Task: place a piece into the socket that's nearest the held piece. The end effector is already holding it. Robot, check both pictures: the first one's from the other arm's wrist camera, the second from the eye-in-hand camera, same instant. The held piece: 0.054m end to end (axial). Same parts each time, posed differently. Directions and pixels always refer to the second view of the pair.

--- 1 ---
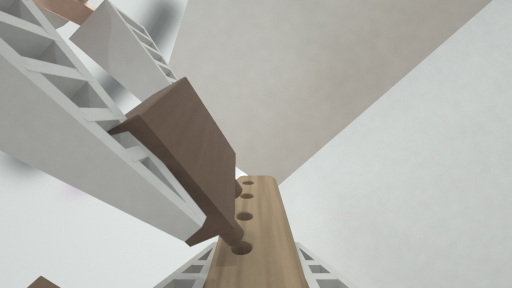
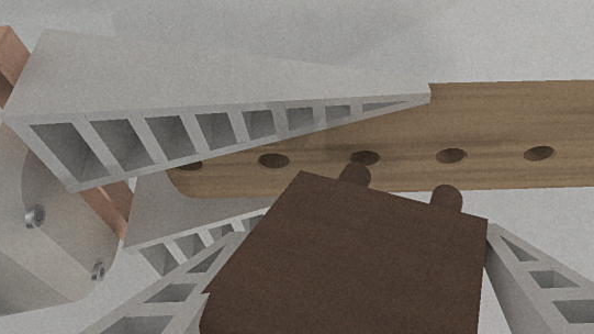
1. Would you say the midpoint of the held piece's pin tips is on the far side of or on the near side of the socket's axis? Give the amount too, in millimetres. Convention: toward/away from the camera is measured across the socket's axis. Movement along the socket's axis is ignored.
near side, 3.1 mm
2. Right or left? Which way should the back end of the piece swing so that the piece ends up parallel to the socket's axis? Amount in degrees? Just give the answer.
right, 16.5 degrees
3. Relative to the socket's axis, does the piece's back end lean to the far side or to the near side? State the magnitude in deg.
near side, 29.5 degrees
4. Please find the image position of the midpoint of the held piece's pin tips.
(401, 185)
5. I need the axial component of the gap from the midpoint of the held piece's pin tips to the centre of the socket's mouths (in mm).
8.9 mm

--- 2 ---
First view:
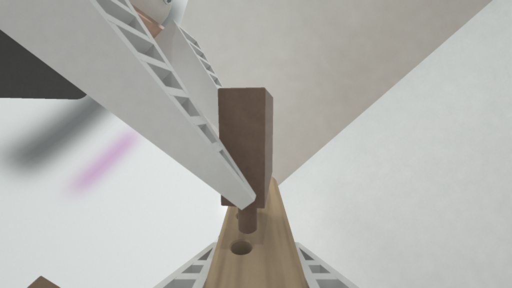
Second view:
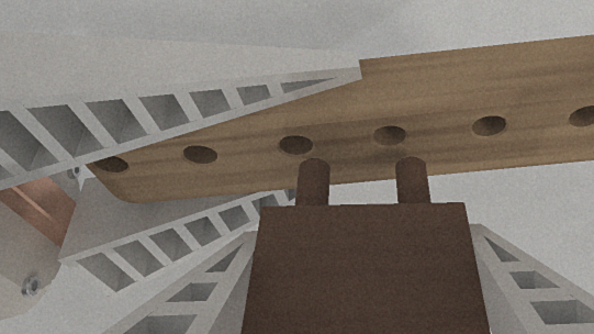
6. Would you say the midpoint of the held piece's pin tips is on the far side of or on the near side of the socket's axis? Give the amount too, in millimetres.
far side, 3.1 mm
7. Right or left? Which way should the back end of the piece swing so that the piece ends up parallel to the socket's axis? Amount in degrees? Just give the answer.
0.0 degrees
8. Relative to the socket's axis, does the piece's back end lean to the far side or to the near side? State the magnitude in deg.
0.0 degrees
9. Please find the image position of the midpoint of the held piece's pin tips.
(362, 164)
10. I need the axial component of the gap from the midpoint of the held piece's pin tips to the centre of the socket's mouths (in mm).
4.3 mm

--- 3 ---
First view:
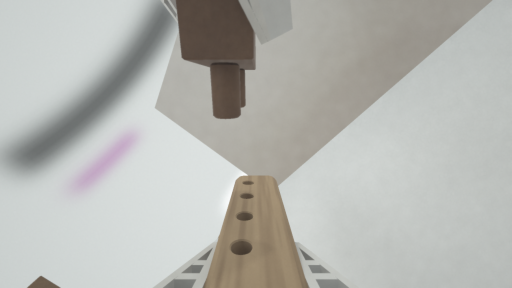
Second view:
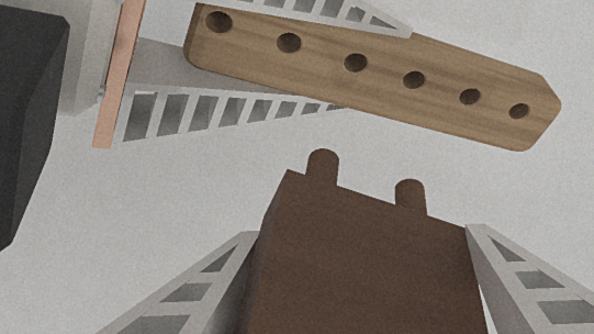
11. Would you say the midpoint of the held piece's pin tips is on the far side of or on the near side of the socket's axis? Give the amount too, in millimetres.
near side, 9.5 mm
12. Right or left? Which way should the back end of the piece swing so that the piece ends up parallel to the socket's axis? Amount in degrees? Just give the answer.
right, 6.6 degrees
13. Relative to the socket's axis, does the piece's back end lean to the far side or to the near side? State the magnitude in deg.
near side, 4.5 degrees
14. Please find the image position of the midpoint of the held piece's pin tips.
(367, 173)
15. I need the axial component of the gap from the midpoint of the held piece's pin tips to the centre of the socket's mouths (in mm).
50.9 mm

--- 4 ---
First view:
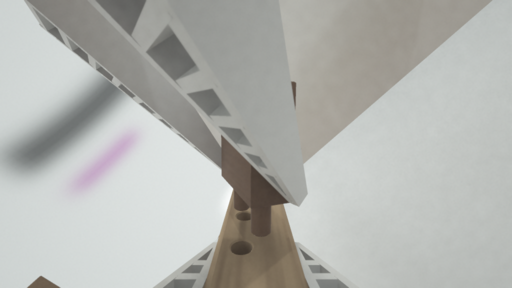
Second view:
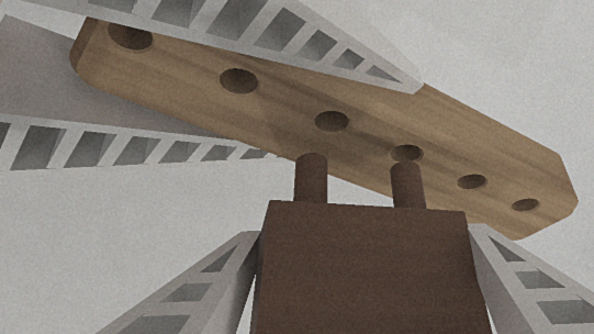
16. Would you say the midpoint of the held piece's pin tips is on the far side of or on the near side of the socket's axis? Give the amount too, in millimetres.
far side, 1.6 mm
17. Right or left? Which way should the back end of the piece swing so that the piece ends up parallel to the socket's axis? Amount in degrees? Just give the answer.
left, 2.4 degrees
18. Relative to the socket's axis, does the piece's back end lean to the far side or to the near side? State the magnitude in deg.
far side, 2.3 degrees
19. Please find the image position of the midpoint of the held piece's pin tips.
(359, 163)
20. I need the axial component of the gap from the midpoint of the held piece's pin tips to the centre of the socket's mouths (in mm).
5.6 mm

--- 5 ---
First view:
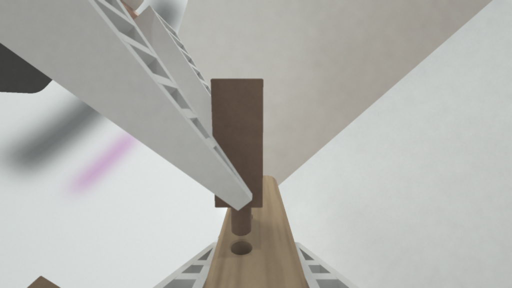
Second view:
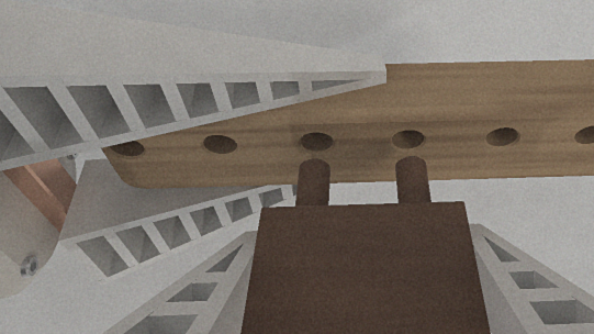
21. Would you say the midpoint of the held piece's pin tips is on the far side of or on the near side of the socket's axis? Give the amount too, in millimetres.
0.0 mm
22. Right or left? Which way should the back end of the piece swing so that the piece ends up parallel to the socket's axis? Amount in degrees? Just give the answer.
0.0 degrees
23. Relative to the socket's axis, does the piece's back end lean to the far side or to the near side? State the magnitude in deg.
0.0 degrees
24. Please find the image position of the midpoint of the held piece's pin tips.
(362, 164)
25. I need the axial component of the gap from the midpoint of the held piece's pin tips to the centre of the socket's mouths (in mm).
6.4 mm

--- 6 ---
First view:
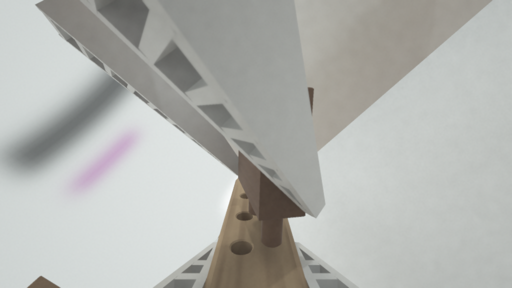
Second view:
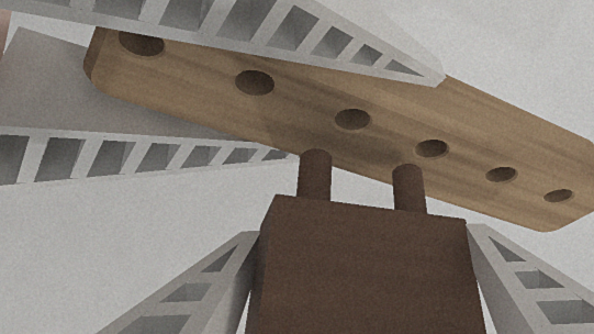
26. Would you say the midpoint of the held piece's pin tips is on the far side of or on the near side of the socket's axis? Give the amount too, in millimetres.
far side, 4.8 mm
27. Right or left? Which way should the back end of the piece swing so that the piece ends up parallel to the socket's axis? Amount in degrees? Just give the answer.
right, 0.1 degrees
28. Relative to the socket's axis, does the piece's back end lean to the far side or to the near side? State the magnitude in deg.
far side, 2.1 degrees
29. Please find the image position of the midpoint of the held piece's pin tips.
(362, 163)
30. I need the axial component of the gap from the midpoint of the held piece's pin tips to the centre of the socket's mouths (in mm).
3.9 mm
